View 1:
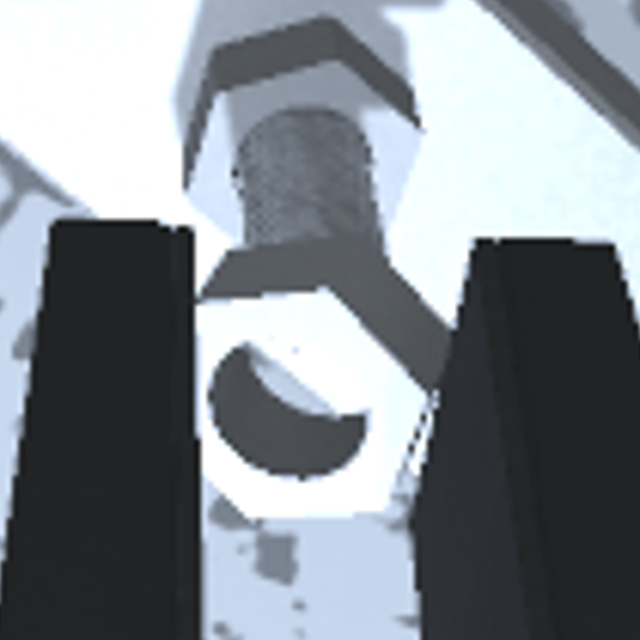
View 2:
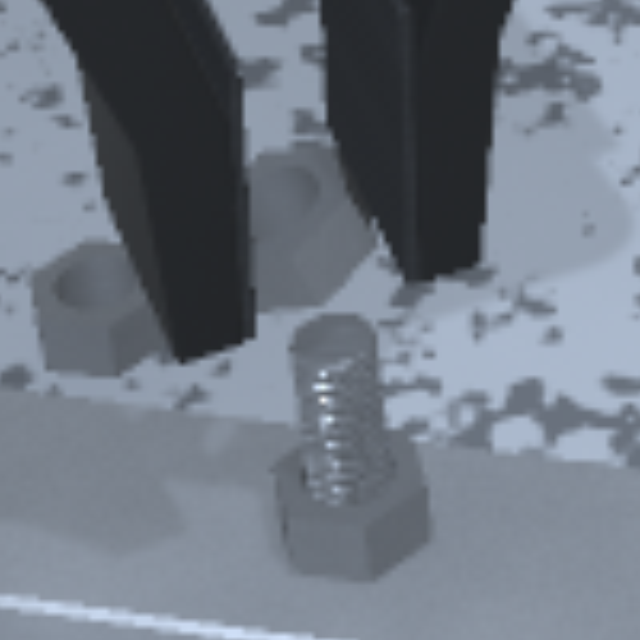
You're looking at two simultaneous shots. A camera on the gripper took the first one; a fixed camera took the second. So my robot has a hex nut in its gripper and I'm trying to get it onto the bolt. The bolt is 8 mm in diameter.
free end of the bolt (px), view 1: (322, 296)
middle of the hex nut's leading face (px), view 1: (323, 346)
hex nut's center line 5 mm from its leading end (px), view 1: (297, 391)
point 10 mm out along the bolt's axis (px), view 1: (337, 393)
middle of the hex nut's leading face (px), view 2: (307, 255)
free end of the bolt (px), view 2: (332, 338)
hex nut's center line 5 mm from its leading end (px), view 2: (283, 217)
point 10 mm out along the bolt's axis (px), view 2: (321, 248)
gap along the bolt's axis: 8 mm
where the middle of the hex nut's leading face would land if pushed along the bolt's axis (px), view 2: (316, 330)
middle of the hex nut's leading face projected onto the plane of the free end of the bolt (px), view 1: (311, 268)
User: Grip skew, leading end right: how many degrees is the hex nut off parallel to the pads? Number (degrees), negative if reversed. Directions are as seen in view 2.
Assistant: 19.8
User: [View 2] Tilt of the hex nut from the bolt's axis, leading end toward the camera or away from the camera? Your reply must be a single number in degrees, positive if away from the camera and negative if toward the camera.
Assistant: 4.5
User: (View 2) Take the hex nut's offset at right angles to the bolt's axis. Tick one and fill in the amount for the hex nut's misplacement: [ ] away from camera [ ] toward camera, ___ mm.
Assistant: Away from camera, 2 mm
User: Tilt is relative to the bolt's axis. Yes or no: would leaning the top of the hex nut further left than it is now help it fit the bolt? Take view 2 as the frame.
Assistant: no
